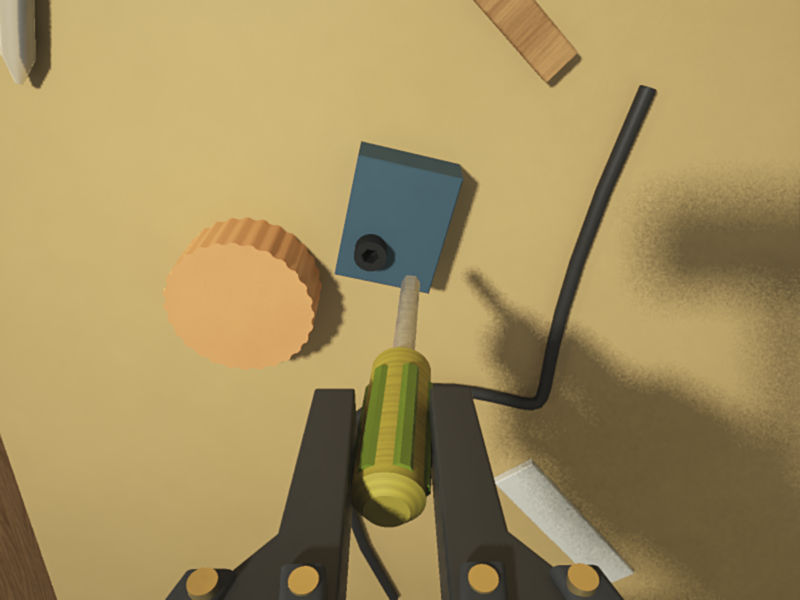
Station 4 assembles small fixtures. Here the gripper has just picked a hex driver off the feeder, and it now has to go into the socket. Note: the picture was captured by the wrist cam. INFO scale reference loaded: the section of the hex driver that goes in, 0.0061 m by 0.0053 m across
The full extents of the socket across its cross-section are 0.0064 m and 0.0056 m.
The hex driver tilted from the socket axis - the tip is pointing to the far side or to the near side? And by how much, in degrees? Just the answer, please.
0°

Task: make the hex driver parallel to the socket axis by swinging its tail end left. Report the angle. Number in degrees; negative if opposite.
-4

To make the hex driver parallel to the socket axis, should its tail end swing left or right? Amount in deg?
Right, 4°

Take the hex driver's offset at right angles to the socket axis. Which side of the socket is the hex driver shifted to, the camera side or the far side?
The camera side, 8.3 mm.

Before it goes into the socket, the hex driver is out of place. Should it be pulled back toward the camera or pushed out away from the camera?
Pushed out

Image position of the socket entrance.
(370, 257)

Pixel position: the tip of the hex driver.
(410, 282)

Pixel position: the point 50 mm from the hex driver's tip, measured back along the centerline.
(400, 379)

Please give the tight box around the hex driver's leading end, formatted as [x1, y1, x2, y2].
[402, 275, 419, 289]

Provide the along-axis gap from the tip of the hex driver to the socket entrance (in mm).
32.9 mm

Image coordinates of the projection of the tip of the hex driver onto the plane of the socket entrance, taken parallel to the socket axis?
(409, 239)
